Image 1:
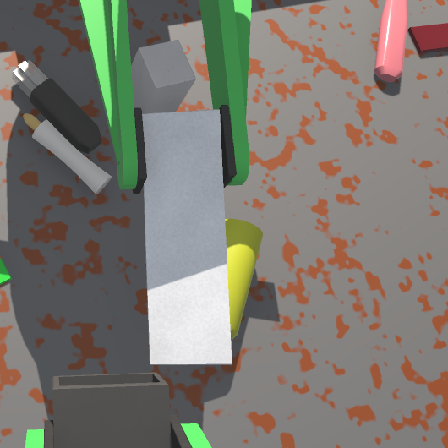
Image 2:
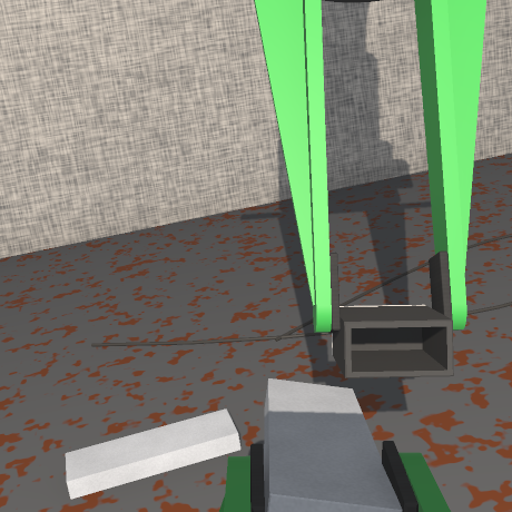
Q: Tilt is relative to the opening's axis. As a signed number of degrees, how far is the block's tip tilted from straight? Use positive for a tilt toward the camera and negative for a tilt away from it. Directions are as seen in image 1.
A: +3°
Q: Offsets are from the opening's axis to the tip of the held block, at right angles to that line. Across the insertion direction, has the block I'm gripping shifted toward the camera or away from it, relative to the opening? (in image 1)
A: It has shifted away from the camera.
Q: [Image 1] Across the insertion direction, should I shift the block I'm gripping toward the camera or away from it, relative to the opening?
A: I should shift it toward the camera.
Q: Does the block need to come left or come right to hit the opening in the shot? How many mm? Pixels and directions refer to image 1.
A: Left, 24 mm
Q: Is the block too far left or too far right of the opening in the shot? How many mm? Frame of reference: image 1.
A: Right, 24 mm
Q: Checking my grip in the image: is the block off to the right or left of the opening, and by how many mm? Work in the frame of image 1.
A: Right, 24 mm
